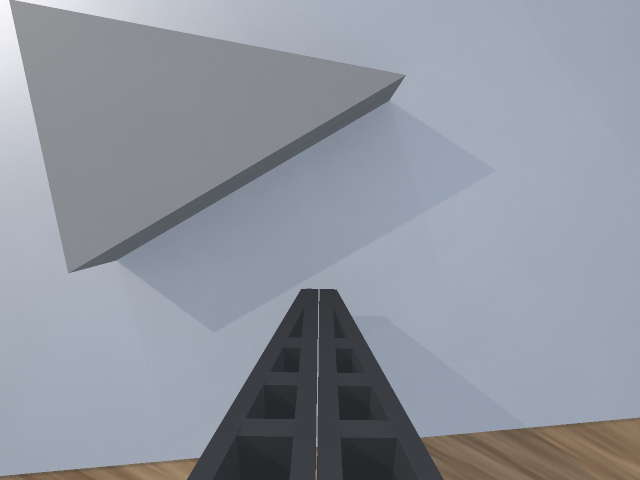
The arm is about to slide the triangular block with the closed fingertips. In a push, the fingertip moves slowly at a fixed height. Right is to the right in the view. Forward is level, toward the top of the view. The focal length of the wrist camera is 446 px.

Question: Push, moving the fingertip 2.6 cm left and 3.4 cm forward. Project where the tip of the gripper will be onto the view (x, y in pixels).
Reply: [191, 142]

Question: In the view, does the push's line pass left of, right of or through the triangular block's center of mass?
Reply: Through it

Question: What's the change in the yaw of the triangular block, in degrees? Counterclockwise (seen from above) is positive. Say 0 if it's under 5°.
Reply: 0
